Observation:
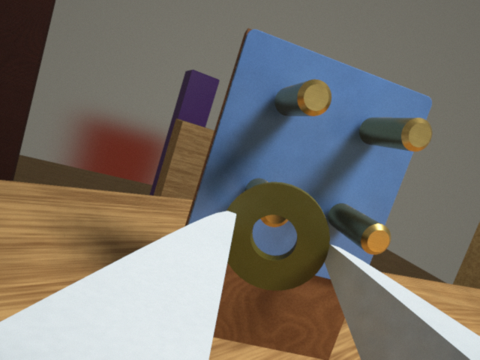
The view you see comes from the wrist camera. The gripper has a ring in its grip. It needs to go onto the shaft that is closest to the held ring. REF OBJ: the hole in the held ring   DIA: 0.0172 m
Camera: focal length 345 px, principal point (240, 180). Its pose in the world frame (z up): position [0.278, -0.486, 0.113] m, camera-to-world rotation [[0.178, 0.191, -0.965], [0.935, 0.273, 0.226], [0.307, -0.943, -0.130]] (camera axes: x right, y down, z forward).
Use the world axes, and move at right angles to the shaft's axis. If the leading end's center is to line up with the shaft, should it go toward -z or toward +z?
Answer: +z
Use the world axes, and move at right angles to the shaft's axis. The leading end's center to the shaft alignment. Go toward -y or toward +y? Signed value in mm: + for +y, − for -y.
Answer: 0.5
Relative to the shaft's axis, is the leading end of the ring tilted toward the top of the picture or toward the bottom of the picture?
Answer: Down
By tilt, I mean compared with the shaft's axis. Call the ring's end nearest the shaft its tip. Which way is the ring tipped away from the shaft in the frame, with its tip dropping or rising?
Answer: dropping
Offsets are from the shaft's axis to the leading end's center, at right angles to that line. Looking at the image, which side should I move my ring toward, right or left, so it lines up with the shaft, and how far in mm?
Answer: Right, 2.6 mm
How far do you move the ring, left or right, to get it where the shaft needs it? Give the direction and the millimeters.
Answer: 2.6 mm right
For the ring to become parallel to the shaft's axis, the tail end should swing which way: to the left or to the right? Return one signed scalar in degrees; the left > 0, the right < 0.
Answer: -18
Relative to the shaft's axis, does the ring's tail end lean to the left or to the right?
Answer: Left
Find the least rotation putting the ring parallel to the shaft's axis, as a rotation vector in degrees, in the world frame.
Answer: [0, -1, 18]
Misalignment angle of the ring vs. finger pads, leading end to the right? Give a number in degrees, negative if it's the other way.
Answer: 7
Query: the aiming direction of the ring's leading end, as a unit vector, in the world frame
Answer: [-0.94, 0.35, 0.01]
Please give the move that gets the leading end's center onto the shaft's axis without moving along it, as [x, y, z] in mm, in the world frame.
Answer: [0.0, 0.5, 6.9]
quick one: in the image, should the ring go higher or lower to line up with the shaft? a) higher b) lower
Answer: a
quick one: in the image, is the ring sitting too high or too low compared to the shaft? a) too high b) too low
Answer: b
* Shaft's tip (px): (276, 212)
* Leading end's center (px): (274, 233)
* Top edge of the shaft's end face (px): (277, 200)
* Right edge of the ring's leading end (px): (328, 235)
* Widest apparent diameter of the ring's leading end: 106 px
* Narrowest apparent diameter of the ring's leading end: 101 px
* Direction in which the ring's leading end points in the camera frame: [0.16, -0.10, 0.98]
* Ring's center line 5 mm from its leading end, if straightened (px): (277, 238)
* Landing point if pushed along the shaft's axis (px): (270, 227)
